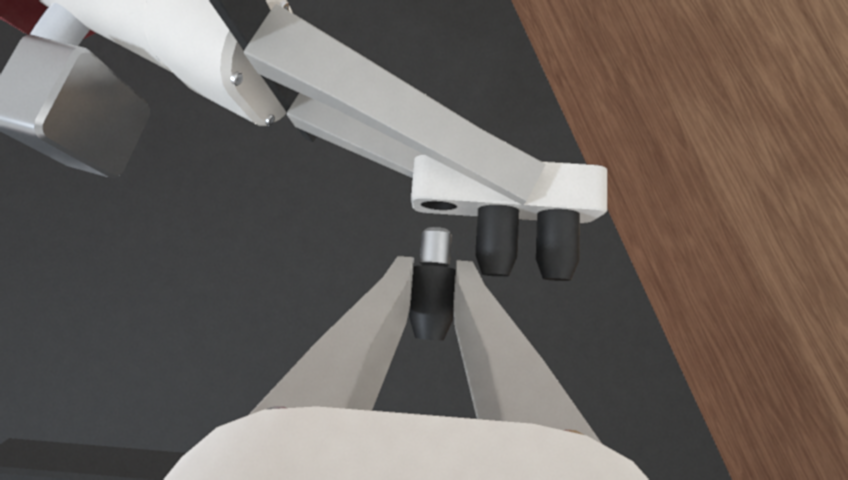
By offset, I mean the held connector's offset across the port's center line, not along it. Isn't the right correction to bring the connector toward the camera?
No
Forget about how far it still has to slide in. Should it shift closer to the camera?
No
